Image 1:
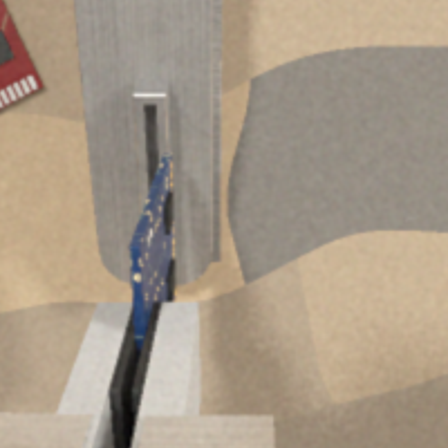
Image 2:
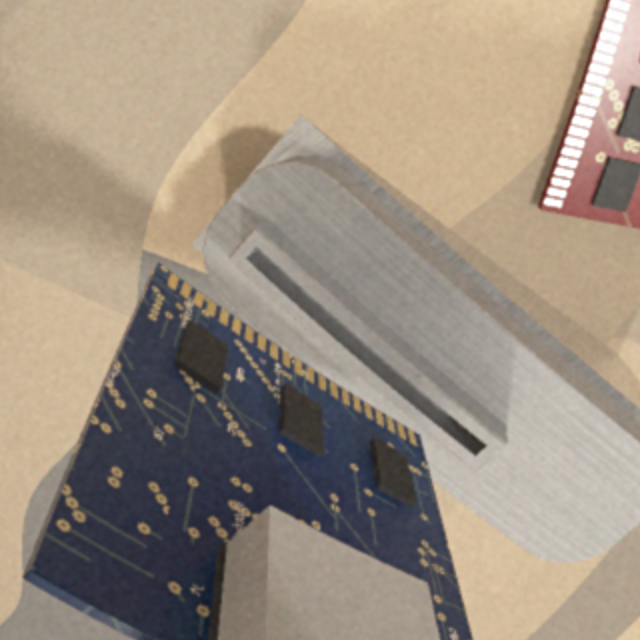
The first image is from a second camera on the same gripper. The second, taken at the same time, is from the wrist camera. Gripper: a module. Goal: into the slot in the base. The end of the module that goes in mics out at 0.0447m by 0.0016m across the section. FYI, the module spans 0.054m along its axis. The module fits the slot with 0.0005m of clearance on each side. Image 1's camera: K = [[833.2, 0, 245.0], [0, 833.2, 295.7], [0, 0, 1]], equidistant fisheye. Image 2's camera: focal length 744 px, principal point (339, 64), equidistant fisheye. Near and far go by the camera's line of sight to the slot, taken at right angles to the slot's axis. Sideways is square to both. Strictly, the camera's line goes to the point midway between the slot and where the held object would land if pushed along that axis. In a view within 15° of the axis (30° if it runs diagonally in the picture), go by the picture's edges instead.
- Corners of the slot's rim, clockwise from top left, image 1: (143, 103), (156, 103), (165, 278), (153, 278)
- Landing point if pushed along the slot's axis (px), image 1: (173, 227)
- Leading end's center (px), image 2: (292, 360)
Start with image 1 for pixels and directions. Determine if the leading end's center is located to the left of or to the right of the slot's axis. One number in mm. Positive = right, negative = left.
4.9
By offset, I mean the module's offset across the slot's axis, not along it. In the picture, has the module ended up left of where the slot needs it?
No
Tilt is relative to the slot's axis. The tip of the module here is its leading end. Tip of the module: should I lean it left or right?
Left.
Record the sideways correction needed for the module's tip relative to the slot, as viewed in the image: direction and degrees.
Left, 3°
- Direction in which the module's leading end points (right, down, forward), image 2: [-0.05, -0.15, 0.99]
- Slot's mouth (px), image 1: (154, 197)
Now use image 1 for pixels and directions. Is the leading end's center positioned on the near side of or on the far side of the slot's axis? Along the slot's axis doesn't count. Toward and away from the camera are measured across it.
Far side
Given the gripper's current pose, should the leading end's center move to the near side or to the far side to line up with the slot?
Near side
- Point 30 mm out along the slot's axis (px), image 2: (325, 447)
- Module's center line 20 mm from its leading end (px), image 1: (162, 294)
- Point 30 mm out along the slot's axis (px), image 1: (142, 288)
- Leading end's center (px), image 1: (170, 255)
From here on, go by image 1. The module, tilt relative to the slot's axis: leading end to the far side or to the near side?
Far side
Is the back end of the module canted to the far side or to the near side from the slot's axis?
Near side
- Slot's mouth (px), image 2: (367, 356)
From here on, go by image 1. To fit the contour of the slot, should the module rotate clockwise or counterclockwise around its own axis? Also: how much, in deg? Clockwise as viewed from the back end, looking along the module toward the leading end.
Clockwise, 1°
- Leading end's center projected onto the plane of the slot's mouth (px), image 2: (309, 337)
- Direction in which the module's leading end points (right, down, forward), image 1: [0.00, -0.41, 0.91]
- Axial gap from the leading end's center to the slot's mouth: 10.0 mm
